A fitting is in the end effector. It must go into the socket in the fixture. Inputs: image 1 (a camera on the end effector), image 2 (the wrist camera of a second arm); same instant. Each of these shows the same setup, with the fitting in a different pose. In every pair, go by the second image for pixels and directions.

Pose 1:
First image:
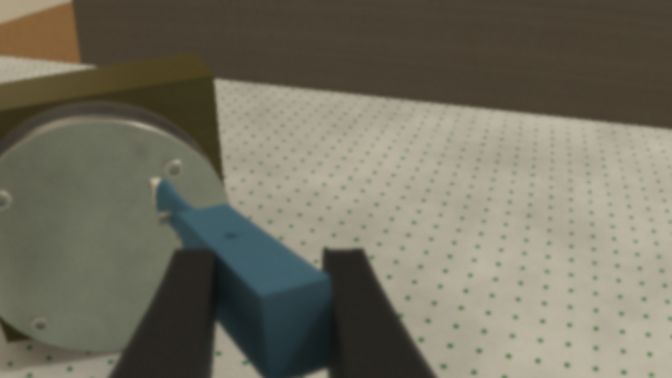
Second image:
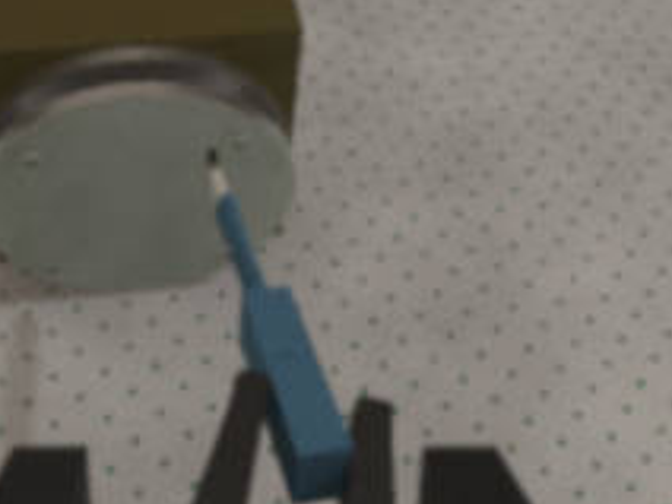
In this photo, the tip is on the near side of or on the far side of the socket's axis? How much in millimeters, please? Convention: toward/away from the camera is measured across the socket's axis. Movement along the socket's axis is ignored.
near side, 7 mm
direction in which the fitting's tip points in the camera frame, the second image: [-0.24, -0.59, 0.77]

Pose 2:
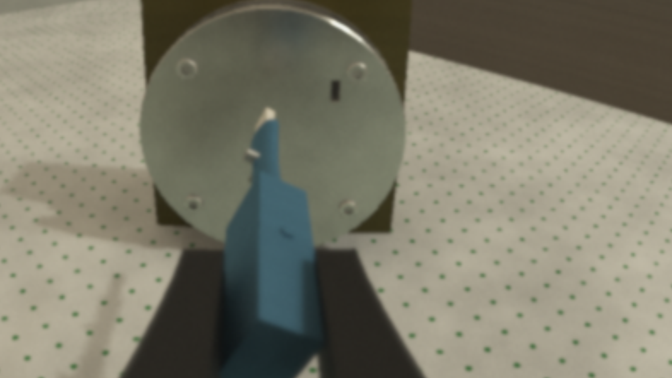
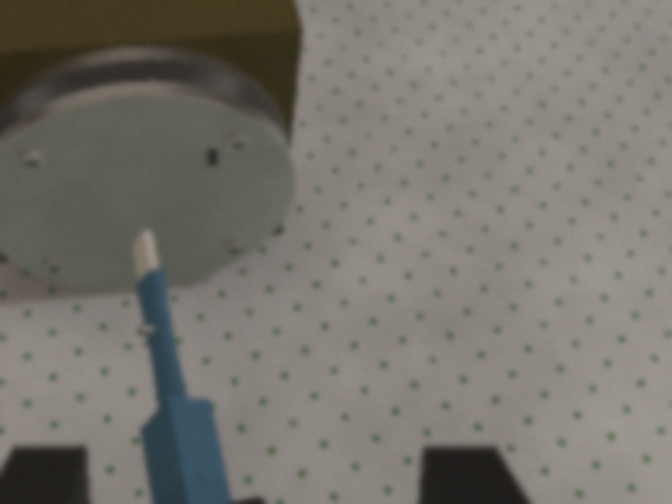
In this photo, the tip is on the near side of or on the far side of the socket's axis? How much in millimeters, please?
near side, 1 mm
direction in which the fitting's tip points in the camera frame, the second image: [-0.21, -0.77, 0.60]
